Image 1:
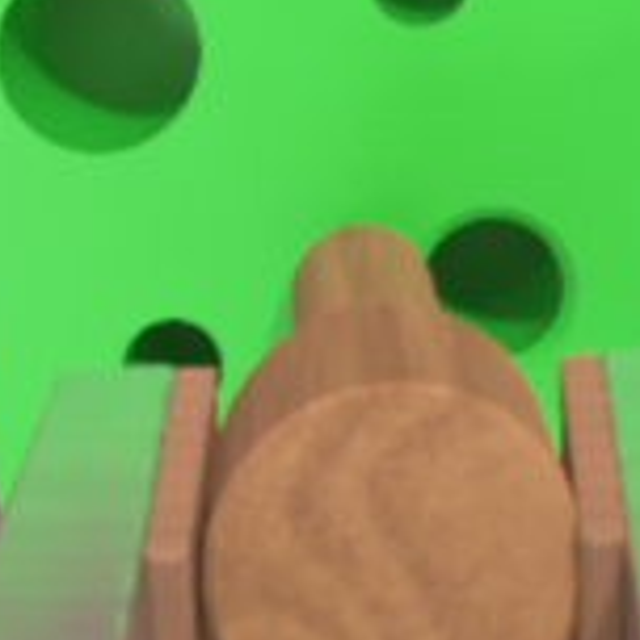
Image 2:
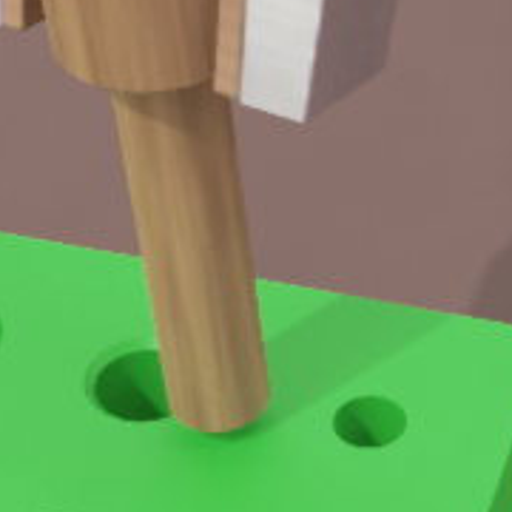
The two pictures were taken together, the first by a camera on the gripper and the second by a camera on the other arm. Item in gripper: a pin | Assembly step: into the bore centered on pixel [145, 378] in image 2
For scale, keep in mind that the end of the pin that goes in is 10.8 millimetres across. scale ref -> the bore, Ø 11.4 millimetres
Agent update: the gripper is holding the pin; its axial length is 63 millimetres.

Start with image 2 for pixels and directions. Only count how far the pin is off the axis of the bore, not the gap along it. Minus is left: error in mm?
7.7 mm

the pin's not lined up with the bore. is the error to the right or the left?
to the right

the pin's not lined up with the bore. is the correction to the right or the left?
to the left

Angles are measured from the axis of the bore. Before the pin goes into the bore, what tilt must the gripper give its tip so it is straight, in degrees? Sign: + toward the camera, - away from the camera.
-2°

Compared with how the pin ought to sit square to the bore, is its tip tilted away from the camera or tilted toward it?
Toward it

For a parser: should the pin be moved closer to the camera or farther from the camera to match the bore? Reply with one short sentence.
It should be moved farther from the camera.

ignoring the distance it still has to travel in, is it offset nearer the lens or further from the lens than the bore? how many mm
nearer the lens, 6.7 mm

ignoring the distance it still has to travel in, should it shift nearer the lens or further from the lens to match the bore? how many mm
further from the lens, 6.7 mm

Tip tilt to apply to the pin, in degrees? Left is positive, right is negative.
+2°

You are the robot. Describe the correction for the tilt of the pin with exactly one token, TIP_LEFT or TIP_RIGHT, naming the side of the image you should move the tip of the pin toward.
TIP_LEFT

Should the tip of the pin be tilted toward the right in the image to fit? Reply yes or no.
no
